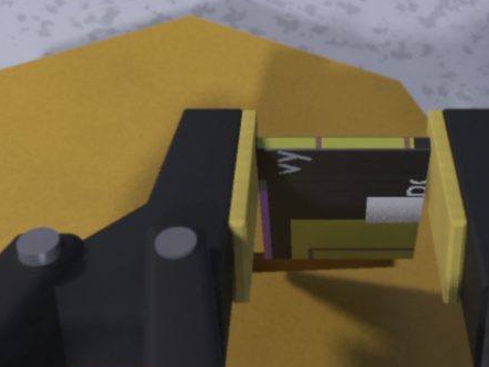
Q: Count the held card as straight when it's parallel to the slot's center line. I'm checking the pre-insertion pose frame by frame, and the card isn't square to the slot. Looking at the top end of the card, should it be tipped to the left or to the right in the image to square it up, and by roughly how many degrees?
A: To the right, about 8°

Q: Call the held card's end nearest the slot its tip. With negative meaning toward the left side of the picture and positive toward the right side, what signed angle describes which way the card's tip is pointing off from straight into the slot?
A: +8°

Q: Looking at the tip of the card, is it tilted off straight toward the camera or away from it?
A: Away

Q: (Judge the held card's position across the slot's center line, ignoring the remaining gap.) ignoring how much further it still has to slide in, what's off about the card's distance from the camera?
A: it's too close

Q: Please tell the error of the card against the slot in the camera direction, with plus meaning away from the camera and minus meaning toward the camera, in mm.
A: -1 mm

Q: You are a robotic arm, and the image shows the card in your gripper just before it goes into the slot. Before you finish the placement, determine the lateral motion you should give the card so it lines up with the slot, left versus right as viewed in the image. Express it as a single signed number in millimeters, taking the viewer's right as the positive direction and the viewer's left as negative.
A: -2 mm

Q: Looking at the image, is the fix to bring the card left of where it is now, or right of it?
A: The fix is to bring it left.

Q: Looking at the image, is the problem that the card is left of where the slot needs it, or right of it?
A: It's right of it.

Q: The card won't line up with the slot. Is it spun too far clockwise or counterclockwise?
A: It's spun 7° too far clockwise.

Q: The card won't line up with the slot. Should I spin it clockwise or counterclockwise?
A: Spin it 7° counterclockwise.
